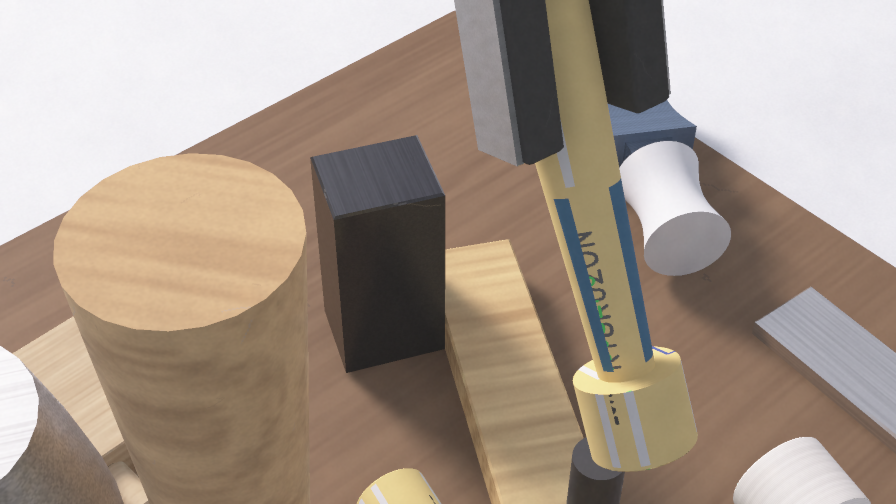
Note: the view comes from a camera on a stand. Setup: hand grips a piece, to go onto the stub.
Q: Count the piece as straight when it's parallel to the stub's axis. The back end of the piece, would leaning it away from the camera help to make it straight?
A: No
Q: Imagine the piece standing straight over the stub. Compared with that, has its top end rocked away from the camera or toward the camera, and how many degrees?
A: Away from the camera, 25.6 degrees.
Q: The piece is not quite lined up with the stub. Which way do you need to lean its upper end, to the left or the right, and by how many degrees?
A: To the right, 20.7°
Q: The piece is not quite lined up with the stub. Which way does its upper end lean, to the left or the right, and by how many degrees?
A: To the left, 20.7°
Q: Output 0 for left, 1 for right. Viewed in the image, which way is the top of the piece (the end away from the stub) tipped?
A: 0
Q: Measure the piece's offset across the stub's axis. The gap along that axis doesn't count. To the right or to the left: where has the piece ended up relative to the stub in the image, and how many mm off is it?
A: To the right, 7.5 mm
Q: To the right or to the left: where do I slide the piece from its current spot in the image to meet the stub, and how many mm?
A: To the left, 7.5 mm
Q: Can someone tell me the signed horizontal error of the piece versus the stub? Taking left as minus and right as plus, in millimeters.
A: +7.5 mm
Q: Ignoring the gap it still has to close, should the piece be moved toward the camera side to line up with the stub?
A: No
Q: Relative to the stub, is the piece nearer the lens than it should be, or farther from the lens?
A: Nearer
